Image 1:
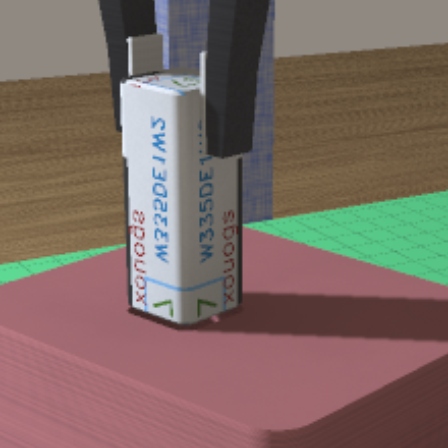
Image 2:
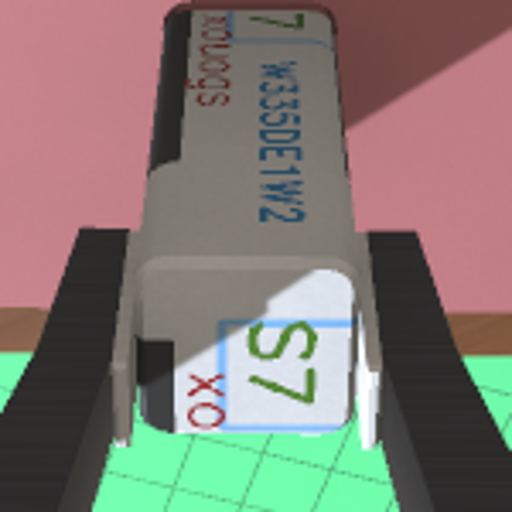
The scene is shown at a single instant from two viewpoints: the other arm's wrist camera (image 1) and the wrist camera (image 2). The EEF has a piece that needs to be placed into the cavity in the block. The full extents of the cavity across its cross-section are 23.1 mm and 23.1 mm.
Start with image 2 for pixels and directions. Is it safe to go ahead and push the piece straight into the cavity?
Yes. It's lined up and straight, so slide it straight in.
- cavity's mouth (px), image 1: (186, 309)
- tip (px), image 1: (185, 305)
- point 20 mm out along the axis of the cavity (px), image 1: (184, 234)
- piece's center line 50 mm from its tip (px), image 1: (182, 111)
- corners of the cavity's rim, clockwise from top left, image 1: (121, 310), (186, 287), (249, 308), (185, 333)
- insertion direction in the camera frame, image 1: [-0.04, 0.92, 0.39]
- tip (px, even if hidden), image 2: (249, 83)
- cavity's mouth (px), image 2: (249, 79)
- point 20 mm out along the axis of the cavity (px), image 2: (248, 154)
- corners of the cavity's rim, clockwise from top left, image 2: (162, 0), (338, 1), (332, 153), (165, 152)
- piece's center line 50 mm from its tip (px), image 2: (247, 306)
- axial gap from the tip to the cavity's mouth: 1.2 mm
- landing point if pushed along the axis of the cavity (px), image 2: (249, 79)
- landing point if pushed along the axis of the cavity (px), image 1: (185, 309)
